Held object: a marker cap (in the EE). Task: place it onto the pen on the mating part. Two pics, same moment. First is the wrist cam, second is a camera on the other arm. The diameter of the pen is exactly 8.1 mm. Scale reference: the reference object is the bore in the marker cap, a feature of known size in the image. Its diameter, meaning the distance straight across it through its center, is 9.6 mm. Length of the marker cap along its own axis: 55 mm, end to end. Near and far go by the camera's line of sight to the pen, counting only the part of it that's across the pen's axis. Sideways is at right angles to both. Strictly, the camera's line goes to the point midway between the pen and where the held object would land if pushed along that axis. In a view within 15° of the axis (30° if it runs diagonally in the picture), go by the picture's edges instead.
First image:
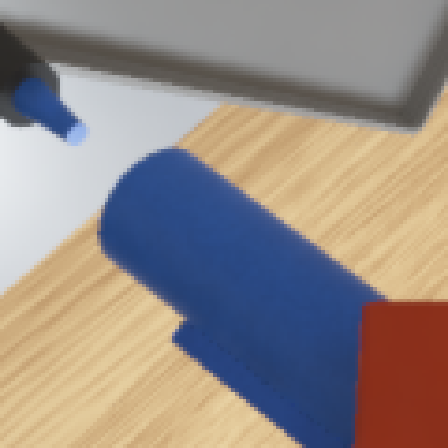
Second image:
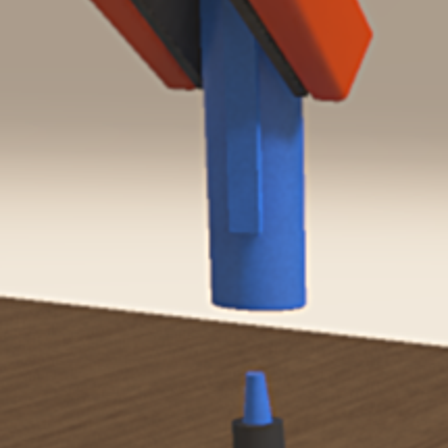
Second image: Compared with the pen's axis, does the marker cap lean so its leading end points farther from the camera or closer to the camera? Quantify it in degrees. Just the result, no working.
Closer, 1 deg
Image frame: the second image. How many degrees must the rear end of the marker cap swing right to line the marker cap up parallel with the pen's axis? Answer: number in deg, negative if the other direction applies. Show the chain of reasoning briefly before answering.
Leading end at (259, 305)
30 mm back along its center line: (253, 96)
If it were straight, that would be at (248, 96)
The difference has a component of 5.8 px right
At about 7.59 px/mm, that's 5.8 / 7.59 = 0.8 mm
Its rear end leans asin(0.8 / 30) = 2° that way, so its leading end points left
So: -2
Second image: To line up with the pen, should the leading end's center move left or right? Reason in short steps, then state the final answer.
Leading end at (259, 305), pen at (254, 373)
Gap along the axis ≈ 10.6 mm
Pushed straight on, it lands at (263, 375)
Its miss has a component of 8.1 px right
Scale that way ≈ 7.19 px/mm
Offset = 8.1 / 7.19 = 1.1 mm
So: Left
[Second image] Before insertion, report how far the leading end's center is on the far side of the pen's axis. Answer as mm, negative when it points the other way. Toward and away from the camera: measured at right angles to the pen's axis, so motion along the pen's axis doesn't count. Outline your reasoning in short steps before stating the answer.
The second image: leading end at (259, 305), pen at (254, 373)
The first image: leading end at (149, 205), pen at (77, 134)
Let g be the gap along the axis, d the offset away from the second image's camera, and s the offset to the right in the second image
s ≈ 1.1 mm
In the second image it looks 10.0 mm out along the axis: 0.98 g + 0.21 d = 10.0
In the first image it looks 0.9 mm across the axis (down is positive): -0.96 d - 0.28 s = 0.9
Solving: g = 10.5 mm, d = -1.3 mm
So: -1.3
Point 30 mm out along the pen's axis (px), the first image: (288, 307)
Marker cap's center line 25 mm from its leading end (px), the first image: (337, 349)
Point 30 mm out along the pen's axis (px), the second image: (243, 170)
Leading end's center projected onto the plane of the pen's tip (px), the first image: (79, 148)
